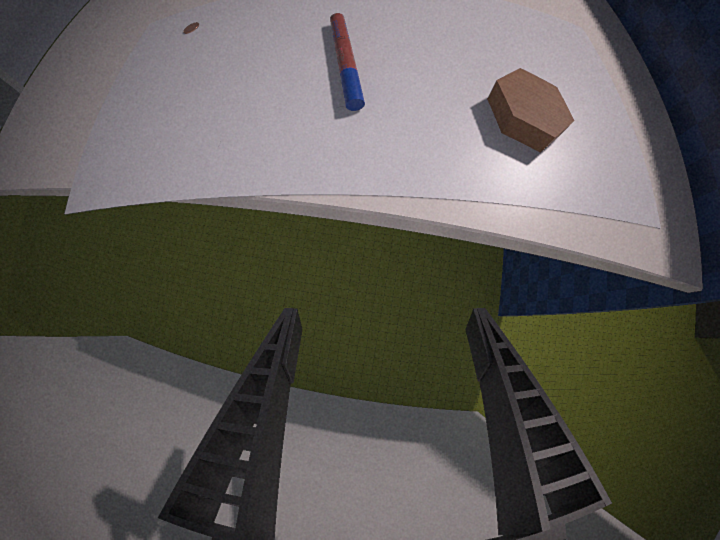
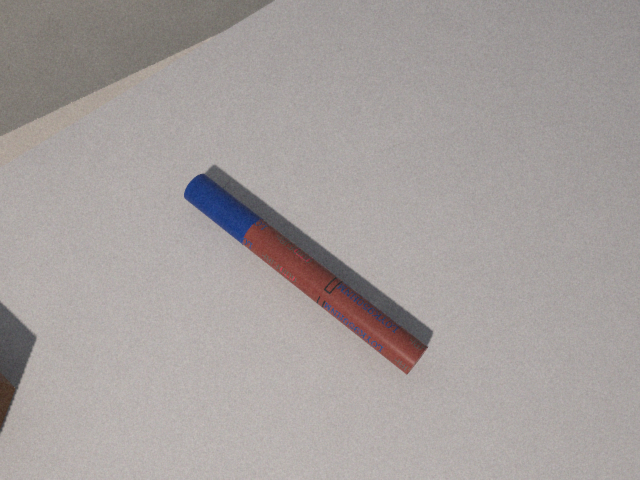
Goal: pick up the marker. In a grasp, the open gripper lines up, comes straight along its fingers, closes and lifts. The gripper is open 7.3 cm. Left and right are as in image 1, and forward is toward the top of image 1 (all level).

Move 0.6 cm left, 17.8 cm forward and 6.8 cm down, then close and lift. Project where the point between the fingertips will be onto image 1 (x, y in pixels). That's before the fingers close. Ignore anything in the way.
(367, 95)

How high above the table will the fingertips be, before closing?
1.2 cm

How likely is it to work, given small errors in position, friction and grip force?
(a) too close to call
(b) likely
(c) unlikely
a

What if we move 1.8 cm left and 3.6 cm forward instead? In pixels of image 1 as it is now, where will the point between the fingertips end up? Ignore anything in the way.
(344, 237)

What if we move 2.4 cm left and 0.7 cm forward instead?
(328, 303)

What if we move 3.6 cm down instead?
(381, 319)

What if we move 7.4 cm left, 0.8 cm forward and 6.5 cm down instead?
(266, 305)

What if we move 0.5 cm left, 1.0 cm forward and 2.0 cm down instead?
(373, 300)

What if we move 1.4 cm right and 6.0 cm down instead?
(402, 319)

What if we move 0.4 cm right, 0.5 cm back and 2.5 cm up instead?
(402, 336)
